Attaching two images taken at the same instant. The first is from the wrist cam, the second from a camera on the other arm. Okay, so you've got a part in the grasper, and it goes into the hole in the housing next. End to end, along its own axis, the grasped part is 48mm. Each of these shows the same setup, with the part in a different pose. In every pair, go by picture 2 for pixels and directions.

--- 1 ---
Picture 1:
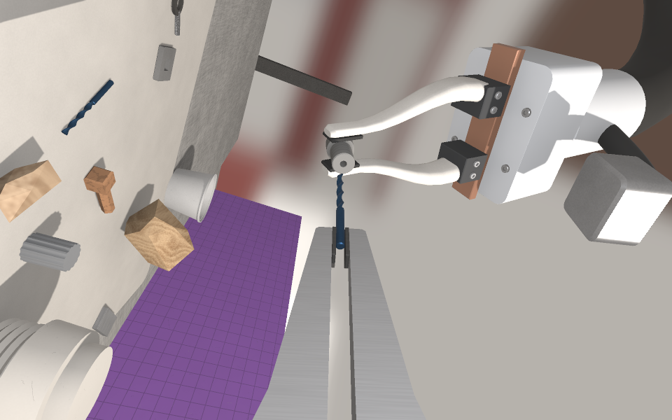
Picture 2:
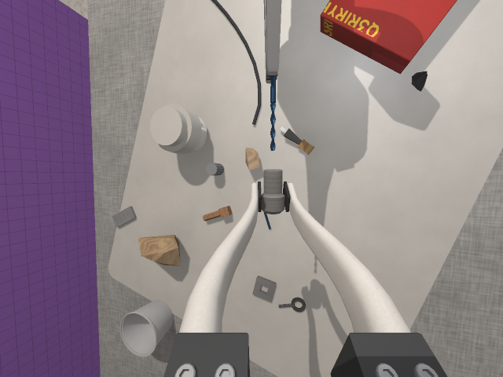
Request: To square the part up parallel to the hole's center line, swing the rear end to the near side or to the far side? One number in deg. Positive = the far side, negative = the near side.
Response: -5

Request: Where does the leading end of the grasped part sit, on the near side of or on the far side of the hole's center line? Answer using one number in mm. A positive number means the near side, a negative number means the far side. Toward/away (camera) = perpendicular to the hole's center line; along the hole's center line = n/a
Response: -2.5
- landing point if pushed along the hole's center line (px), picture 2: [272, 169]
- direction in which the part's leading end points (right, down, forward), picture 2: [0.00, 1.00, 0.08]

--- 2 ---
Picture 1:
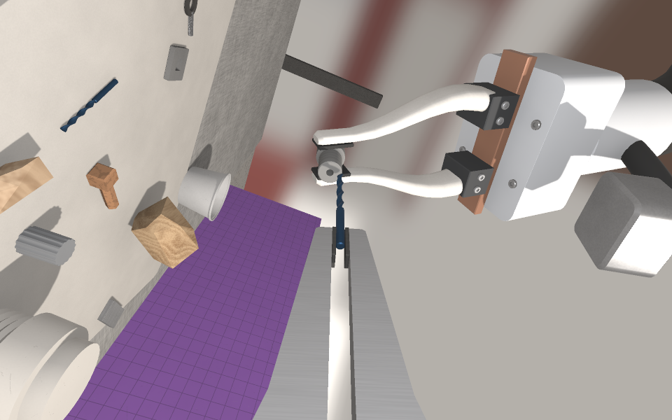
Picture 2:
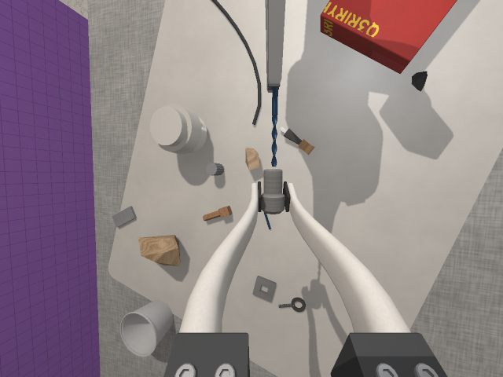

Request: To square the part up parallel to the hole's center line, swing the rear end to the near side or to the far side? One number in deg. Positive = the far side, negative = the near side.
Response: 0

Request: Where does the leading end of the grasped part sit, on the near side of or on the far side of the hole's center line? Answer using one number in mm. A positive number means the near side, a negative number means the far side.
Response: 4.5
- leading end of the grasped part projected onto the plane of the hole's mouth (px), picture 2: [273, 170]
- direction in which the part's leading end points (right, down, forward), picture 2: [0.00, 0.99, 0.17]

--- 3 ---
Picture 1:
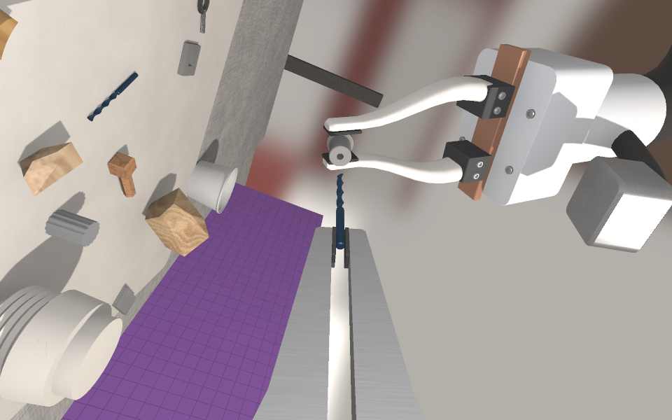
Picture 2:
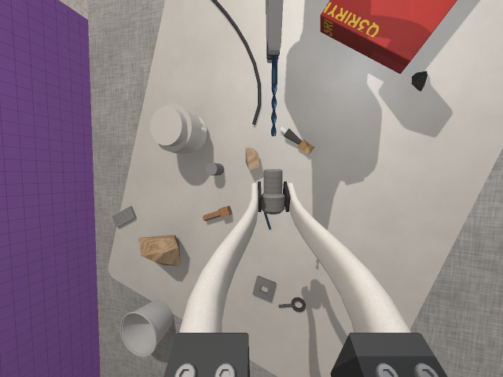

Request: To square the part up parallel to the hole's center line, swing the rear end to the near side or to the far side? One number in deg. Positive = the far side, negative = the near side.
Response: 0

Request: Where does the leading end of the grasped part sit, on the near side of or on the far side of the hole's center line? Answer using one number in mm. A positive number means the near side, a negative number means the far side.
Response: 0.0
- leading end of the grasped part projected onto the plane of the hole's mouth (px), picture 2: [273, 169]
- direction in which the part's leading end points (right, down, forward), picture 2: [0.00, 0.99, 0.17]

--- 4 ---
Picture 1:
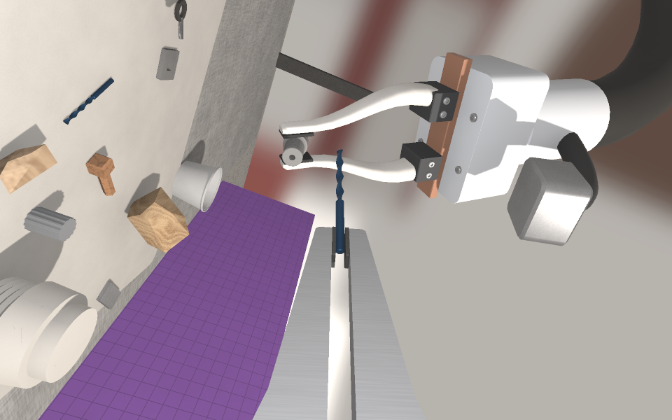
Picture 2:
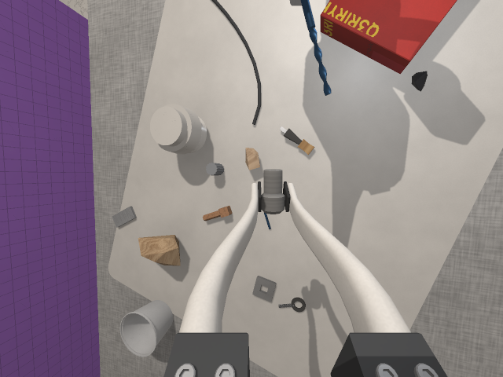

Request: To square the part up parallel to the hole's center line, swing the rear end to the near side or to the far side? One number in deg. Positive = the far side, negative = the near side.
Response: 5

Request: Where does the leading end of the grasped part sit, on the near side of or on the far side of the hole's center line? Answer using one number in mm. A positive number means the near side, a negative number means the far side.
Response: 18.9
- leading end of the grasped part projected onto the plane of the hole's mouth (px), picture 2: [323, 173]
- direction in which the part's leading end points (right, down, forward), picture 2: [0.32, 0.93, 0.18]

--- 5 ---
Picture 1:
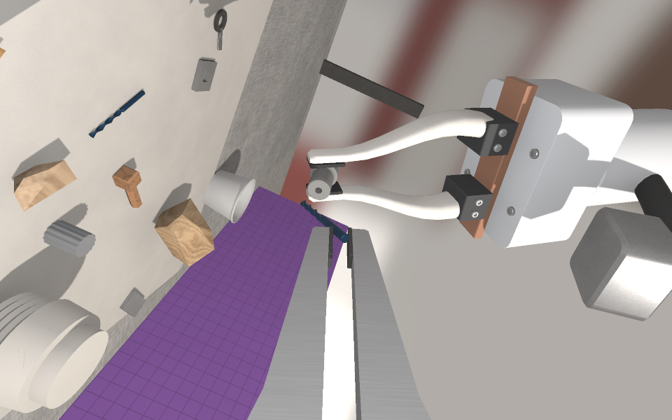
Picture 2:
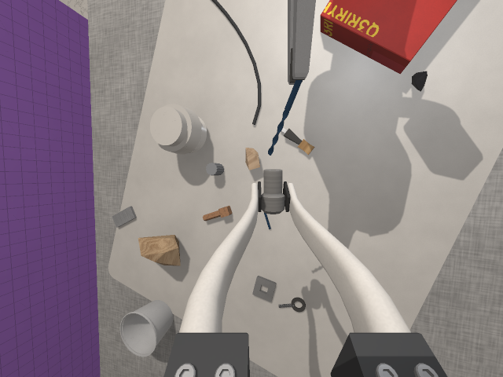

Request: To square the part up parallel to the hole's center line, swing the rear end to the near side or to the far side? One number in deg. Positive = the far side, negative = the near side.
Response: 28

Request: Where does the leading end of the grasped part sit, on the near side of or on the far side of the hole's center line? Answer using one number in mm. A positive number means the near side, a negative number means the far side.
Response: -5.3
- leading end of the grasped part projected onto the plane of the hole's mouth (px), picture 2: [269, 169]
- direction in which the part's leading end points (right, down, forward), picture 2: [-0.30, 0.74, 0.60]
